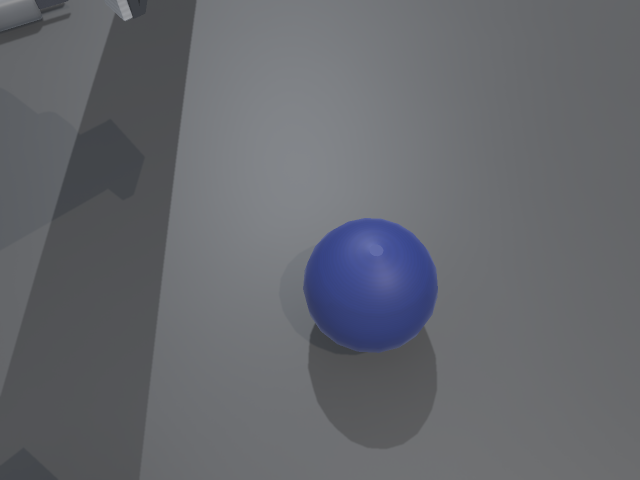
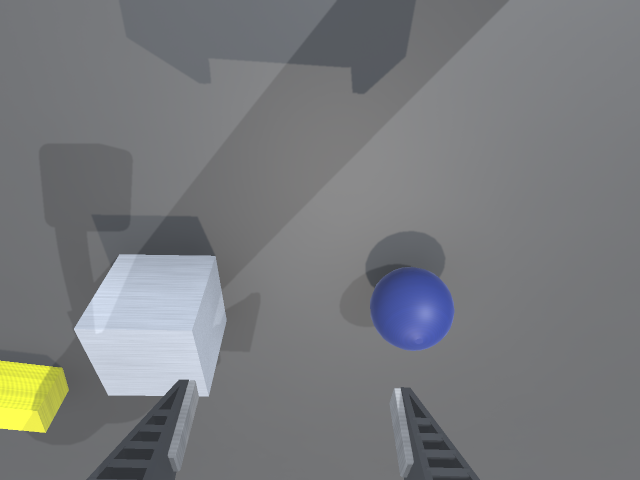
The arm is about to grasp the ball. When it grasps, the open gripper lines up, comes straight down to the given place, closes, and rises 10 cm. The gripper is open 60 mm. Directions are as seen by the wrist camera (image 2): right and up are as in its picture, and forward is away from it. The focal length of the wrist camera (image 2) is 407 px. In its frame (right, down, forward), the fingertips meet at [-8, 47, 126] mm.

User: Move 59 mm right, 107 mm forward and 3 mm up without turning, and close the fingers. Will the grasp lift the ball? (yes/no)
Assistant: yes

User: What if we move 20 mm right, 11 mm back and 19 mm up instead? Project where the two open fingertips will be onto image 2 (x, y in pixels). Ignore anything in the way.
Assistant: [258, 333] and [469, 341]

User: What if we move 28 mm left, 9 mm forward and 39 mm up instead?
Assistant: [119, 260] and [302, 268]
